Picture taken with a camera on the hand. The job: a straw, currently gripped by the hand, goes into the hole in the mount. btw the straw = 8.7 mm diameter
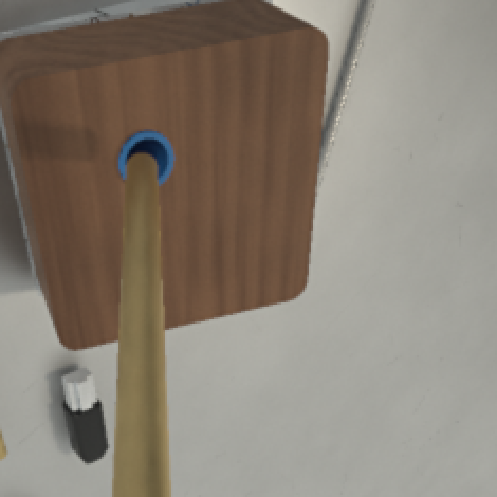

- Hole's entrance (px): (146, 162)
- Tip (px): (141, 169)
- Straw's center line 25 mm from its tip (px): (141, 208)
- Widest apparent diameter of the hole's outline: 47 px
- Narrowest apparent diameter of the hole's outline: 41 px
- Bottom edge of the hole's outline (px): (146, 184)
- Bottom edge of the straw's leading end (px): (141, 185)
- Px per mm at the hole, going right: 3.4
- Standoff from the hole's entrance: 11.2 mm
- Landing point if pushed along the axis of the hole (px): (130, 154)

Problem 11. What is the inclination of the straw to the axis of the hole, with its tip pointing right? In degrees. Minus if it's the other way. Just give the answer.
16

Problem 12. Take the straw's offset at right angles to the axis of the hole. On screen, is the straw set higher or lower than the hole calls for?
higher

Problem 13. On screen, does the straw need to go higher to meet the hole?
No
